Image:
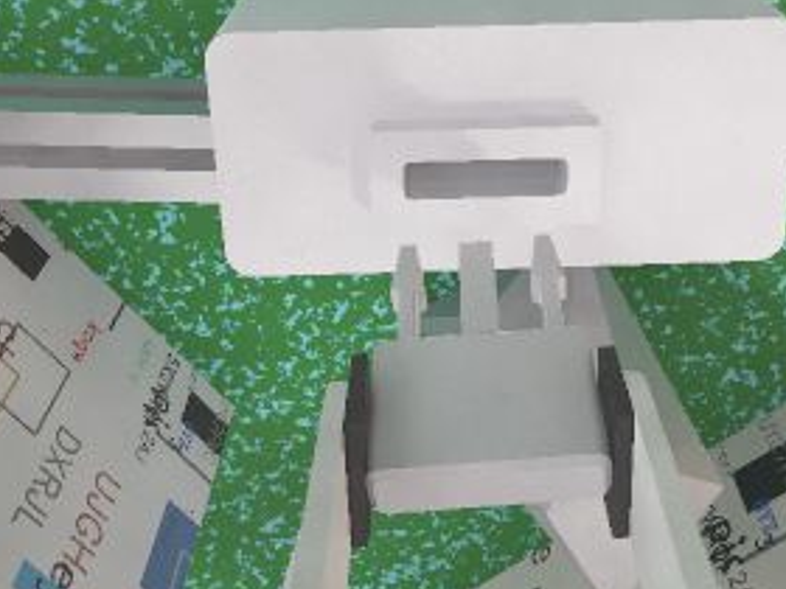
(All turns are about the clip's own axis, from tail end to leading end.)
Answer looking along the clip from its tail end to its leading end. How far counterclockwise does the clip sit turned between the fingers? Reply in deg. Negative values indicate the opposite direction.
4.1
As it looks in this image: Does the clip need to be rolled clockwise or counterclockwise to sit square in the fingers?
clockwise
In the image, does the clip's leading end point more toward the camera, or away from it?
away
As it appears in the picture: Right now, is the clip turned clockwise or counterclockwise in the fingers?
counterclockwise
